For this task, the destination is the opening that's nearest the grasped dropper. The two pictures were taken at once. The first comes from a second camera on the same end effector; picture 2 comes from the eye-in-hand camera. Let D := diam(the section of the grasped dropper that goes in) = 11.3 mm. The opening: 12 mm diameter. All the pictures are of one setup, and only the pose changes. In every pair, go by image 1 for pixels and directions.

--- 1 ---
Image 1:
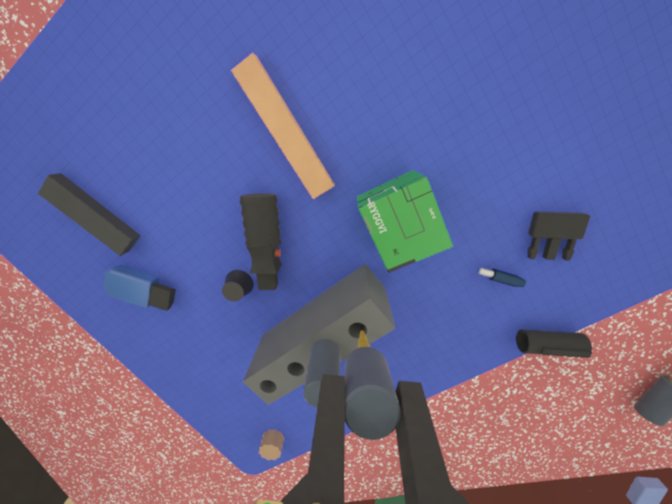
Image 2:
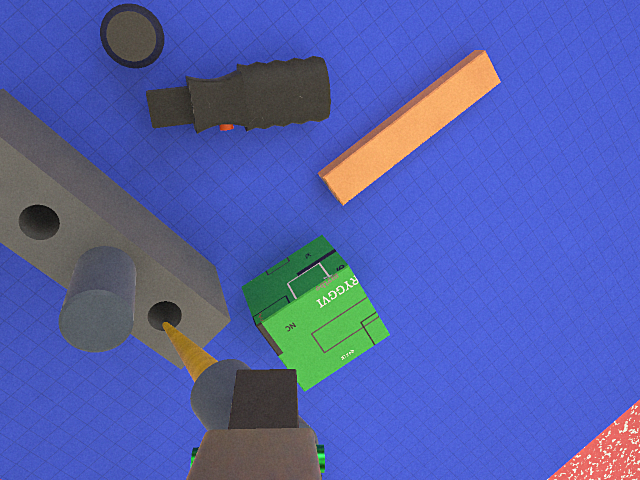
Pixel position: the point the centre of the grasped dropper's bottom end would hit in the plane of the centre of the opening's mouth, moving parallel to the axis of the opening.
(362, 331)

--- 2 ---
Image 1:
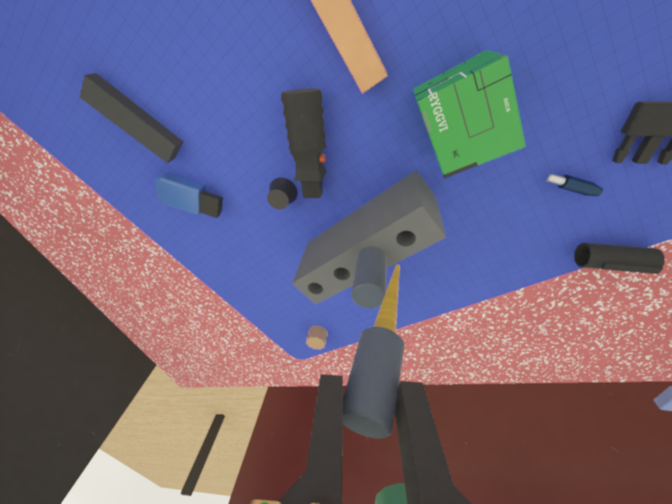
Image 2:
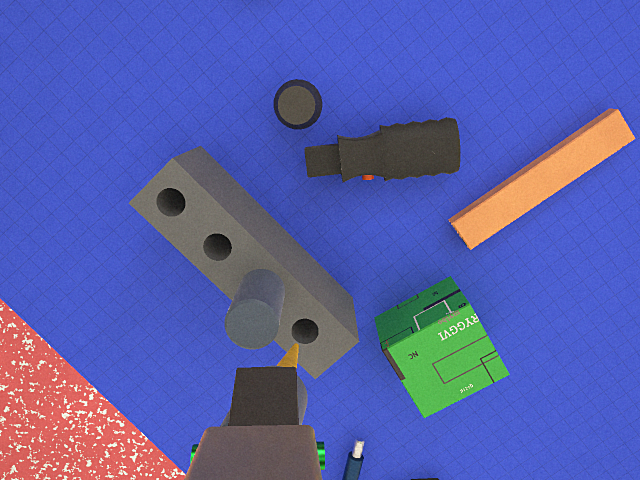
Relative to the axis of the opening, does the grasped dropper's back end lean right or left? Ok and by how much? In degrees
Left, 9°
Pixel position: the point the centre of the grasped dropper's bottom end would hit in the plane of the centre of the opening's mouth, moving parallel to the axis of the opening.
(397, 241)

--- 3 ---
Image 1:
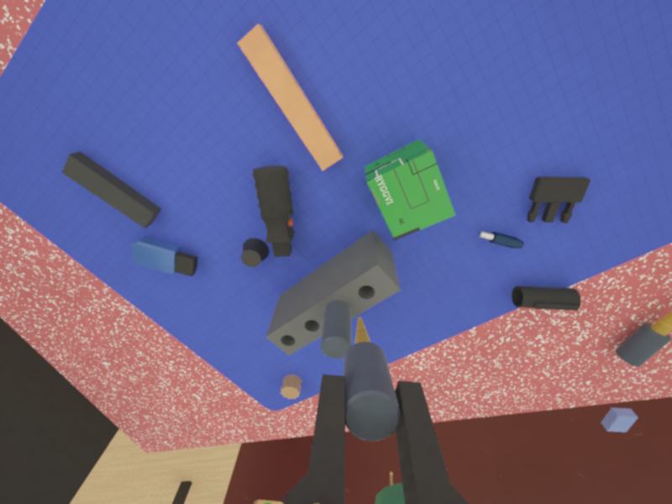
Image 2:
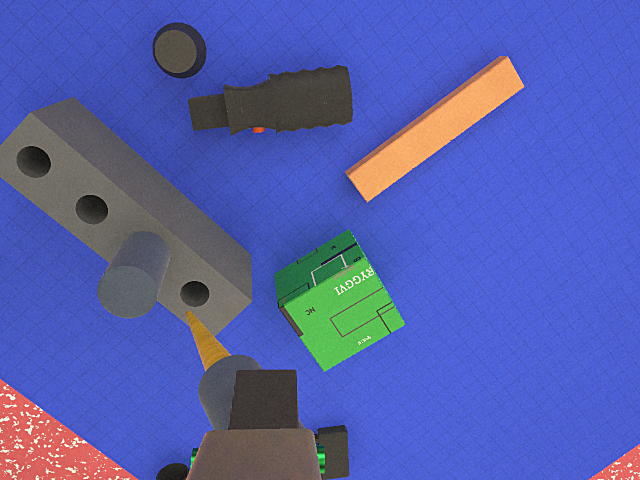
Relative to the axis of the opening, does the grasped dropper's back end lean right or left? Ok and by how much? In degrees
Right, 2°
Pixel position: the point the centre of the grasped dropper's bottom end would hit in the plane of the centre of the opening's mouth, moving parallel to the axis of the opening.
(358, 291)

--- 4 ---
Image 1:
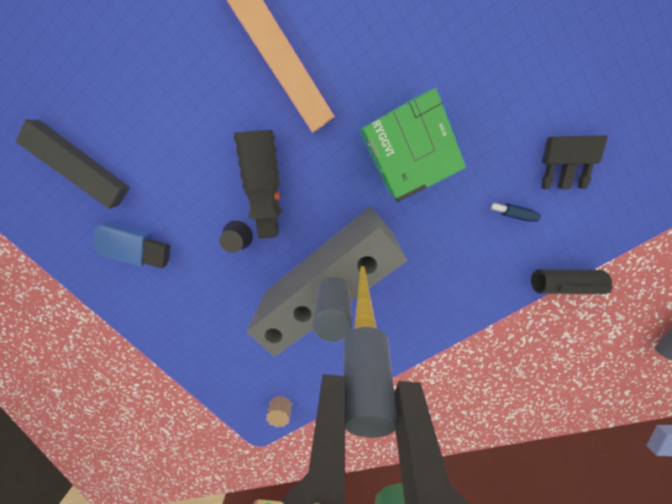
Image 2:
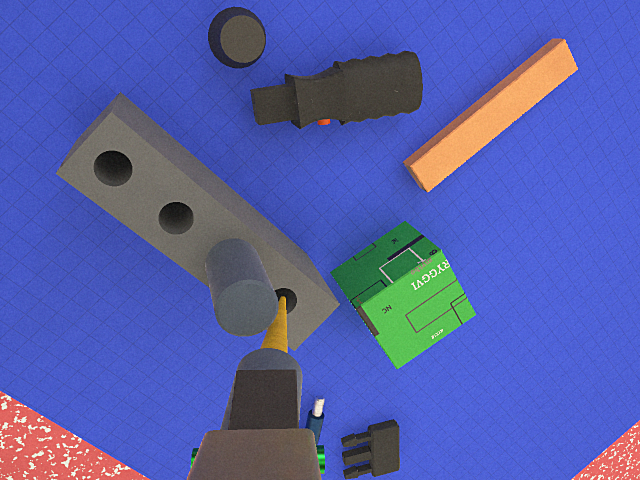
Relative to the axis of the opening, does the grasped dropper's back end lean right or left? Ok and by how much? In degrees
Left, 5°
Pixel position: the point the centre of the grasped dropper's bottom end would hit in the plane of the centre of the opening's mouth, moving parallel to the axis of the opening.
(362, 265)

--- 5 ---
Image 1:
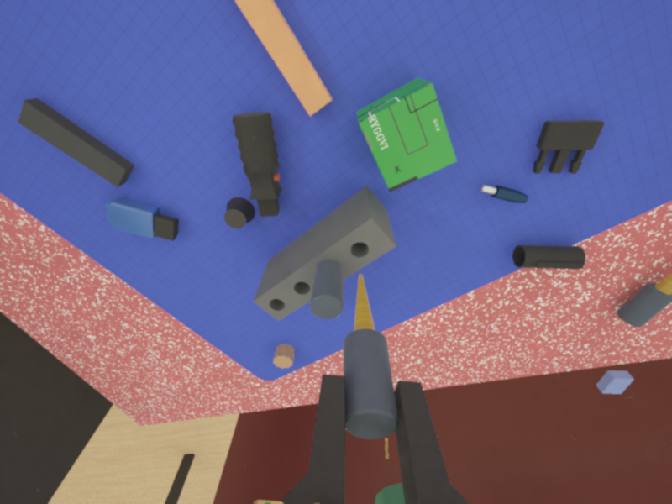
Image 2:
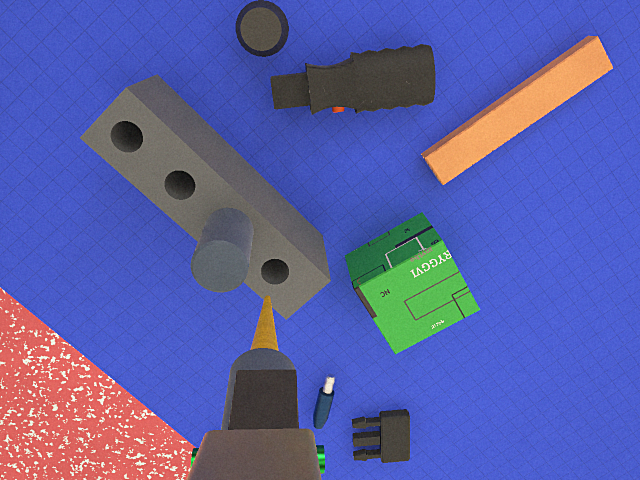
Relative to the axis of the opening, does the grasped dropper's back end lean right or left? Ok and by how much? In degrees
0°
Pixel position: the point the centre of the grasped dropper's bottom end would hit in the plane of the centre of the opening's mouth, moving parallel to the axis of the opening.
(359, 253)

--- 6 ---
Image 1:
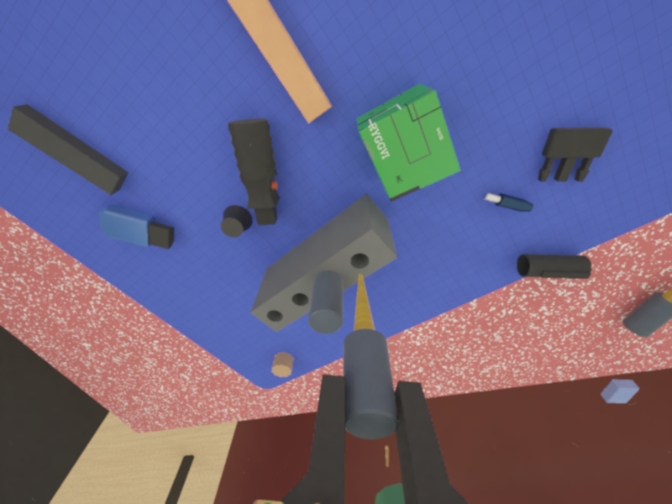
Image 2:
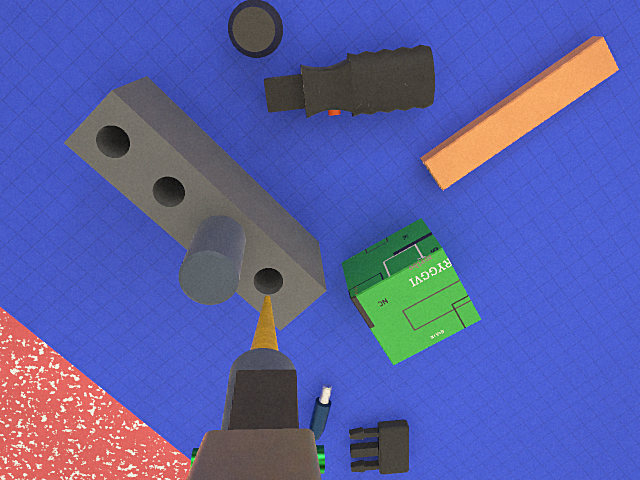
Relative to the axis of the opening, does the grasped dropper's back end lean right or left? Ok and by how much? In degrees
0°
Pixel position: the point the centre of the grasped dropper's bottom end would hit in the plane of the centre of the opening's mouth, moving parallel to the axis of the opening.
(359, 261)
